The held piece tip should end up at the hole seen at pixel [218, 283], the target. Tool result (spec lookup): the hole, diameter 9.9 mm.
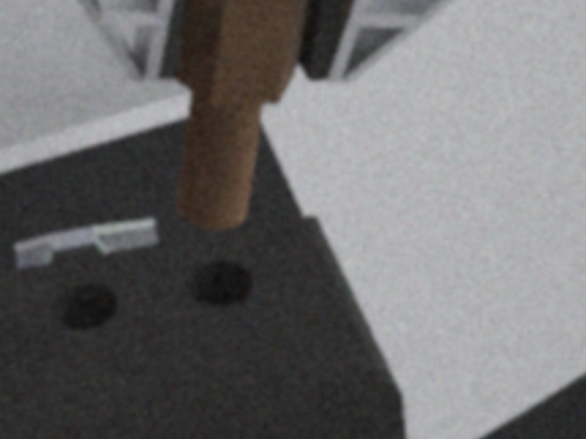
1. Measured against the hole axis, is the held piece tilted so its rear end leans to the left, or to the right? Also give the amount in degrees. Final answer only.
15 deg right
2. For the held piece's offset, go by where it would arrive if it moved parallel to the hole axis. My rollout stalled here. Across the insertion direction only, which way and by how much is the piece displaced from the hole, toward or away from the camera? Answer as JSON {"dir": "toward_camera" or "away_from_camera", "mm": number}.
{"dir": "toward_camera", "mm": 9}
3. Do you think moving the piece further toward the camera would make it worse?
Yes
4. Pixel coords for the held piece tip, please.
x=209, y=211
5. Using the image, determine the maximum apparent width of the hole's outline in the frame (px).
67
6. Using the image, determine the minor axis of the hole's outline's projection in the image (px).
46
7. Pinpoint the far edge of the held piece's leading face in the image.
x=206, y=194
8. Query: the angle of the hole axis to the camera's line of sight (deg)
48
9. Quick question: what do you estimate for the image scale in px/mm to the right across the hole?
6.8
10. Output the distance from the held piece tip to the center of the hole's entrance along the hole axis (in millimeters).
20
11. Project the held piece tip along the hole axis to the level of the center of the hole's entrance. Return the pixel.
x=230, y=324
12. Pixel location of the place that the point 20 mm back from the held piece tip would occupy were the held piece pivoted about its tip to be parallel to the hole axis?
x=187, y=87
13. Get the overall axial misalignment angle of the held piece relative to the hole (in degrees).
15
